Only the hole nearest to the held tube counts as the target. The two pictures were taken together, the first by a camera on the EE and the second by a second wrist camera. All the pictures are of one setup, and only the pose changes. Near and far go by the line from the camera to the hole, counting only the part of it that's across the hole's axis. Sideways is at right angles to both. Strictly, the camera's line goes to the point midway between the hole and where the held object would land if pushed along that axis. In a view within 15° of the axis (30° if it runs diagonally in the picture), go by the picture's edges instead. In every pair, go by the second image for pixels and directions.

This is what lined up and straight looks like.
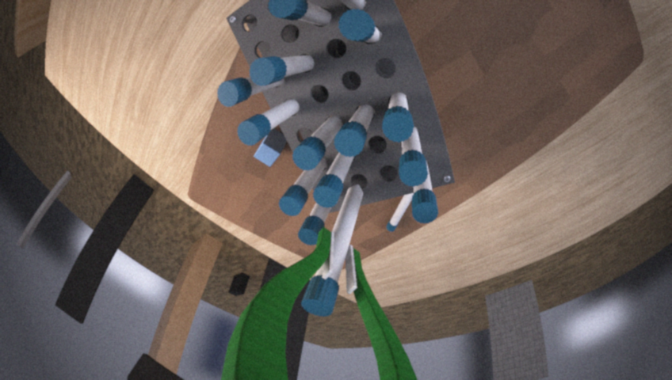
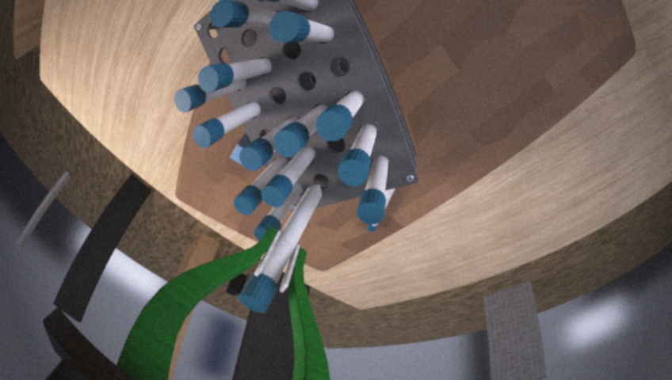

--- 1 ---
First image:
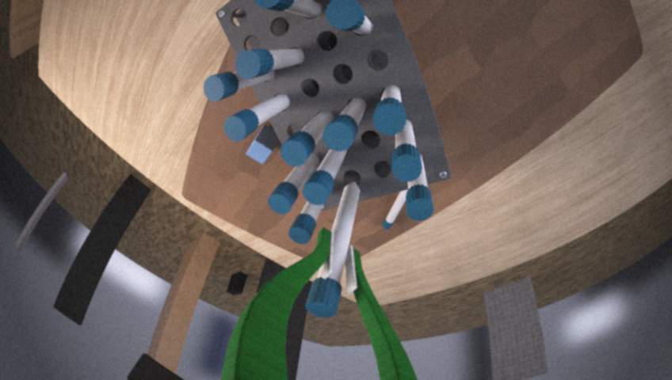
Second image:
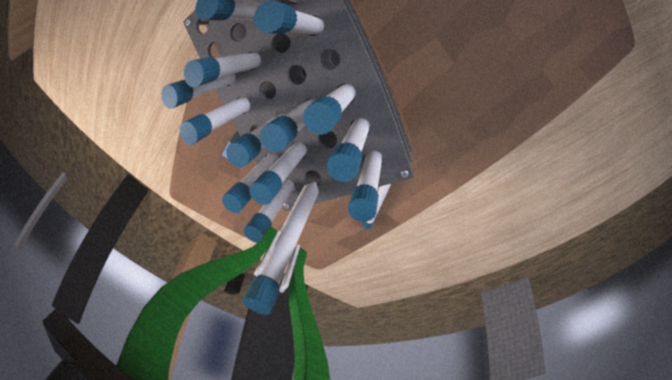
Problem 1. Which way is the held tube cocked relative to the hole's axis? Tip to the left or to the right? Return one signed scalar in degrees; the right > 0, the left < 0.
-2

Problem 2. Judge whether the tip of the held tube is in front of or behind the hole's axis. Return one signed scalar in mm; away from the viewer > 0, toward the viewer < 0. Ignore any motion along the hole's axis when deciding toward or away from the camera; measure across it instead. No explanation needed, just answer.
+2

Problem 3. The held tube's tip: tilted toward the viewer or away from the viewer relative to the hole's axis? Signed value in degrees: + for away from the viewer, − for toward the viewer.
0

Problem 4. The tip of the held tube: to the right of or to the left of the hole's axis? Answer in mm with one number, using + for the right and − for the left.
+3

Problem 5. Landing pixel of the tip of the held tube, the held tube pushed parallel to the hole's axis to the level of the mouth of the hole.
(315, 182)

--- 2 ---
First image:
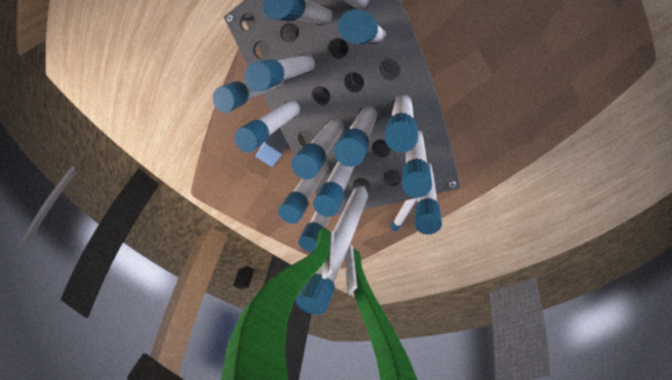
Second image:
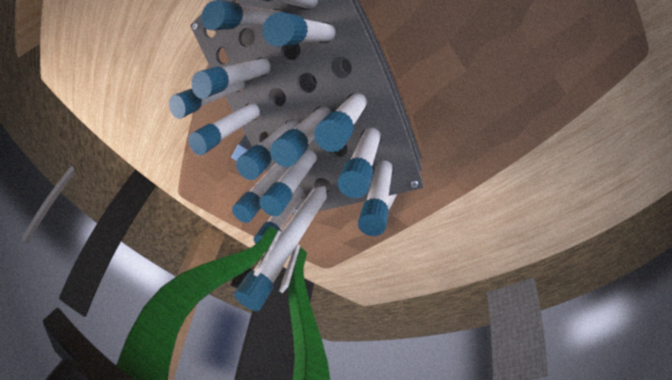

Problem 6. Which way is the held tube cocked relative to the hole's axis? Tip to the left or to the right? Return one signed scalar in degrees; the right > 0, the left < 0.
+3

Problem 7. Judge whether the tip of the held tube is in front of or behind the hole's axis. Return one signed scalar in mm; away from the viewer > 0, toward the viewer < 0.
0

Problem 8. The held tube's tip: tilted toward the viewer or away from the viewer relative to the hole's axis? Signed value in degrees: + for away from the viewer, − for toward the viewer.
+1

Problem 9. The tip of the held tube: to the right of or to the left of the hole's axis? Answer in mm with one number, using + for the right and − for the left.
+2

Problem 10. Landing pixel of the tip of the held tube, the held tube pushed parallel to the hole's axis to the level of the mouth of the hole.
(324, 186)

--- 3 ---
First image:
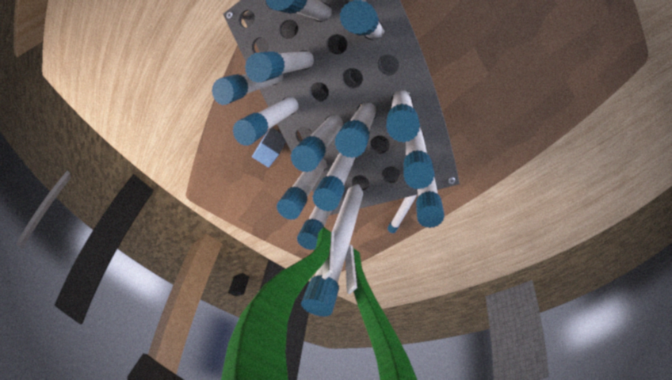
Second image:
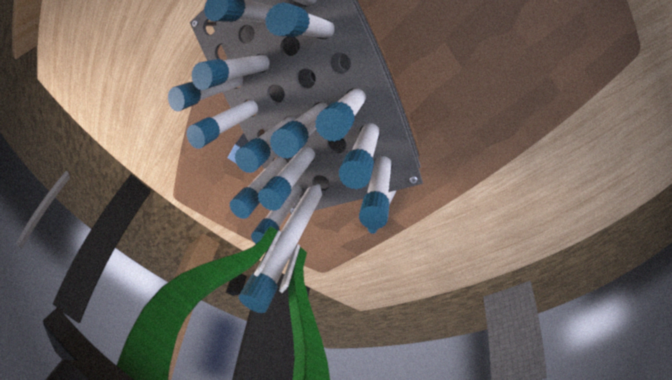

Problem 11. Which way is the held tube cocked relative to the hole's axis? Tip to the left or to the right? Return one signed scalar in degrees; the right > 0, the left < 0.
0

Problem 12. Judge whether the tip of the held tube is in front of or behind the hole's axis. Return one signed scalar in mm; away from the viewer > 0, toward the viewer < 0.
+3

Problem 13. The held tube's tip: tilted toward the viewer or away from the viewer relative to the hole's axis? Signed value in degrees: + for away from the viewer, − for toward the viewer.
0

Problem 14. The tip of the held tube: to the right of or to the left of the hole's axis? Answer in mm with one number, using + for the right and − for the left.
-1

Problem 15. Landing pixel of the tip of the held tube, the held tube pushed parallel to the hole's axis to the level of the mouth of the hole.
(318, 185)
